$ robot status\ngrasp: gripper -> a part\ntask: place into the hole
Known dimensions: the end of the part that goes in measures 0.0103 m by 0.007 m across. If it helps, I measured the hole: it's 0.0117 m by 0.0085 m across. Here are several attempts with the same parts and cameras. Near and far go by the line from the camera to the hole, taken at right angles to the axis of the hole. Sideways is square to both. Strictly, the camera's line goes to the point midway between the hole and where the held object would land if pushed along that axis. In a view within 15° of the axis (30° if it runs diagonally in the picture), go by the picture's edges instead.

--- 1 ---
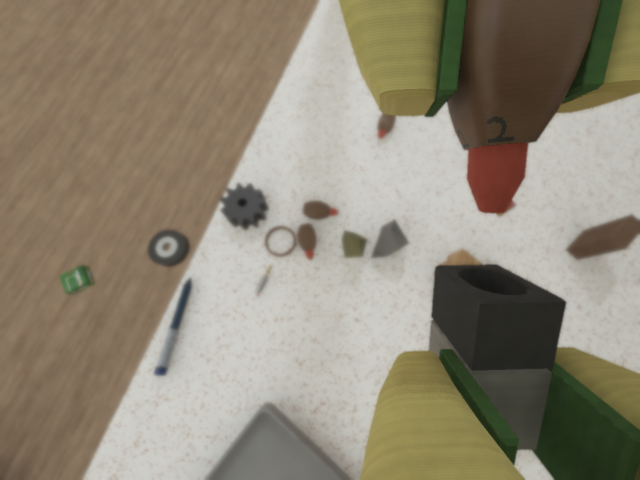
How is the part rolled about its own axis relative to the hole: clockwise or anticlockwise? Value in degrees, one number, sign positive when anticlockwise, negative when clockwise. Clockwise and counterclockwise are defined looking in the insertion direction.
-13

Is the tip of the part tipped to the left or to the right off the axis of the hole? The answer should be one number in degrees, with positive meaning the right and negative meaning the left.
+3

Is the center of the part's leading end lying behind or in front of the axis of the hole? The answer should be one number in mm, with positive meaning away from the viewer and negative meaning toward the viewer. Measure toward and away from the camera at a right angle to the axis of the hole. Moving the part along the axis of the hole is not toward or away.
+2.1

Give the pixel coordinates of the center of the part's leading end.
(491, 211)

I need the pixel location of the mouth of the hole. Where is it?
(490, 279)

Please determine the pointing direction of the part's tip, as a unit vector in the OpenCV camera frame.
[0.07, 0.97, 0.23]

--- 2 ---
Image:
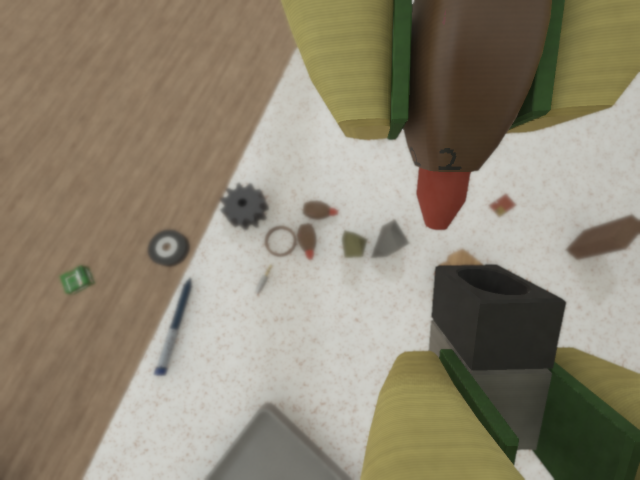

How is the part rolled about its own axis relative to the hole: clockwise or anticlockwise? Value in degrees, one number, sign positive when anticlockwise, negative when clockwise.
-2

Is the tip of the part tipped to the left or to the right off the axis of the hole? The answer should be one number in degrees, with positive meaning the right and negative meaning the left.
-3

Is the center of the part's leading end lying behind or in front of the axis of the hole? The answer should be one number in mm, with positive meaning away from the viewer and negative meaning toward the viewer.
+1.6

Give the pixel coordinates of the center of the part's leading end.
(435, 226)

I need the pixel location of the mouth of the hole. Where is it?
(490, 279)

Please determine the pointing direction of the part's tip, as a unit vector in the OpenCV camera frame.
[0.01, 0.94, 0.34]

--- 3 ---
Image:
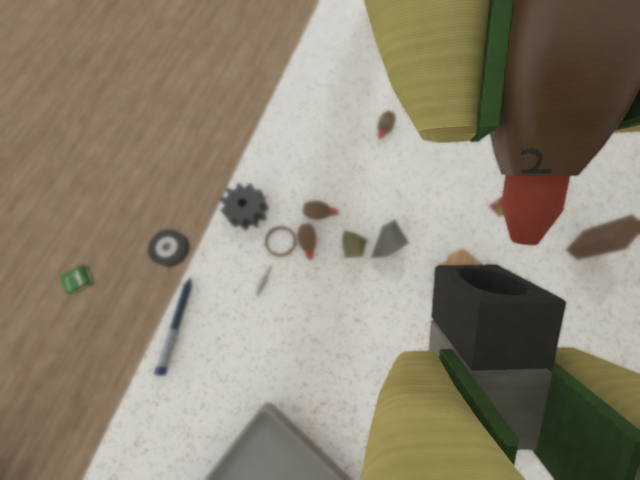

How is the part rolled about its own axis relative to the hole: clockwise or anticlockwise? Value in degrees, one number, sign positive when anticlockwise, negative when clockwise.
-23

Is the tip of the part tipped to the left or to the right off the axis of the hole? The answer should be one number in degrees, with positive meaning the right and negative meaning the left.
-1

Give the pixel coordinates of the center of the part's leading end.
(523, 241)

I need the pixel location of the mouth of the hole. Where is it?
(490, 279)

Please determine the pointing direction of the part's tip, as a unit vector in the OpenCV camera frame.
[0.01, 0.97, 0.24]

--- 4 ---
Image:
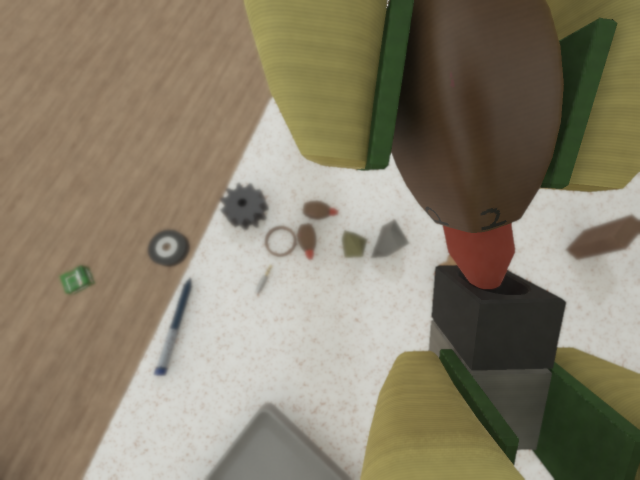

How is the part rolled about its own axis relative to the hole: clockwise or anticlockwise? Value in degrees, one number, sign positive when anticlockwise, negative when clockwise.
+8

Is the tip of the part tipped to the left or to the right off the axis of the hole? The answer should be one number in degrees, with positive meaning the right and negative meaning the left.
+13

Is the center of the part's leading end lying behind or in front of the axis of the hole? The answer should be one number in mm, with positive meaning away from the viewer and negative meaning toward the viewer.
-4.2

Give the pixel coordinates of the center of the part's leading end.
(484, 281)

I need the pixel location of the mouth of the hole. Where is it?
(490, 279)

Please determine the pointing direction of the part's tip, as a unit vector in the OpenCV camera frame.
[0.29, 0.93, 0.23]

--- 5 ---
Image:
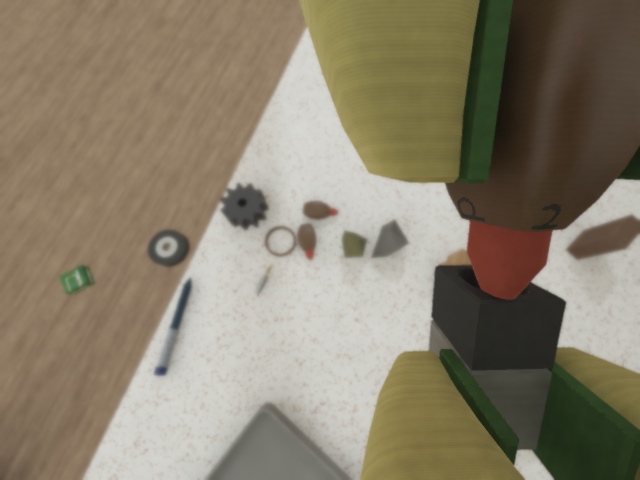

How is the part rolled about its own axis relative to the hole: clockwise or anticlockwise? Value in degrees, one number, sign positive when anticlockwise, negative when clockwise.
+14

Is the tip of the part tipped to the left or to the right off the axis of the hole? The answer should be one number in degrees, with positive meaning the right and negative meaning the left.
0

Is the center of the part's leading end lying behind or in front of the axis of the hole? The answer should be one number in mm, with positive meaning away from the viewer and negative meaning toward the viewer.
-6.5

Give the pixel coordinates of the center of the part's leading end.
(497, 292)

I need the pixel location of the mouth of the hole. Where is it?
(490, 279)

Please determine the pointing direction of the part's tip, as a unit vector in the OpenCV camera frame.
[0.02, 0.97, 0.23]

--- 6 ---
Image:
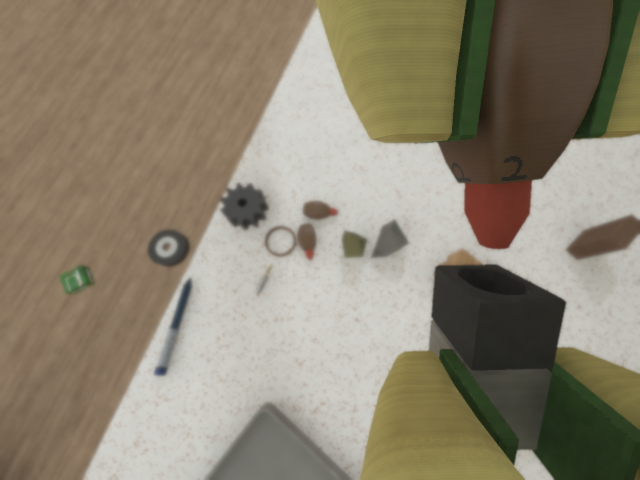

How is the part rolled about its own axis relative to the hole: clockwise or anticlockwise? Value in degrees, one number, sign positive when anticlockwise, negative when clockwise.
+2

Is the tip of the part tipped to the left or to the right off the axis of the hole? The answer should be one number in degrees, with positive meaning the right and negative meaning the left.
+5

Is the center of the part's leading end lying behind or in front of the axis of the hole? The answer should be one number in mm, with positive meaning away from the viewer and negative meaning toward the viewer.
-0.3

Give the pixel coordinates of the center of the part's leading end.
(493, 245)

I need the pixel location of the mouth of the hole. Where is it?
(490, 279)

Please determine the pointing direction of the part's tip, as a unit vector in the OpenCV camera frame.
[0.10, 0.97, 0.22]
